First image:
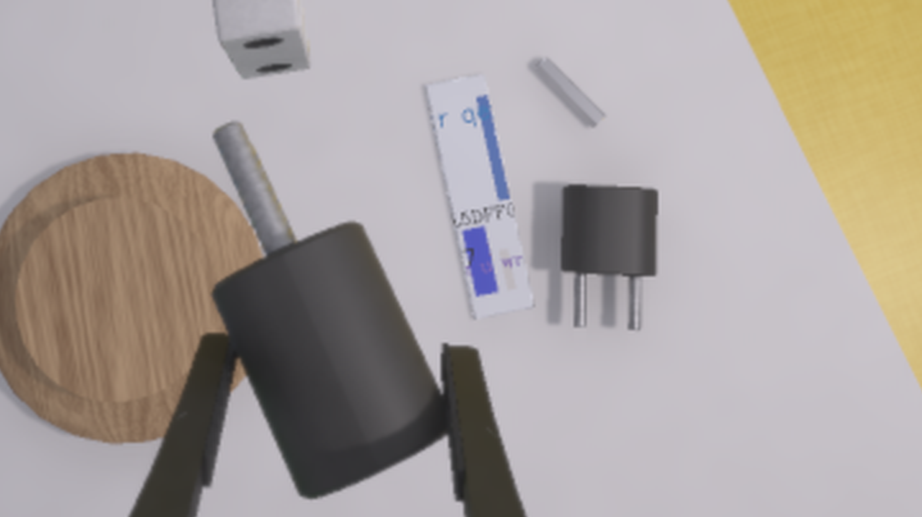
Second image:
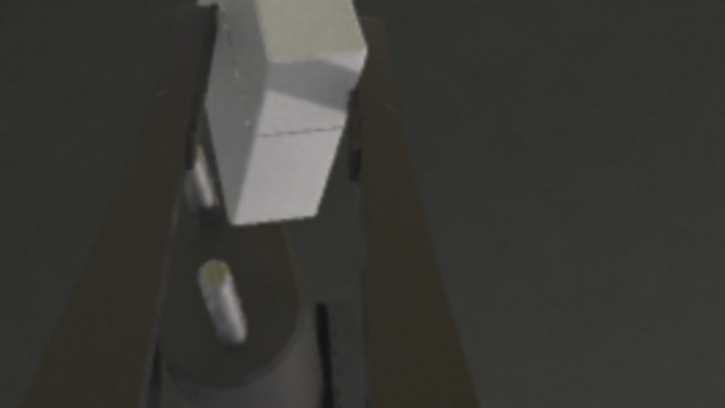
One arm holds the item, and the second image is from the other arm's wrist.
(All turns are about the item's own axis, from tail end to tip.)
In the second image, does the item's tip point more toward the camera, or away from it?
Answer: toward
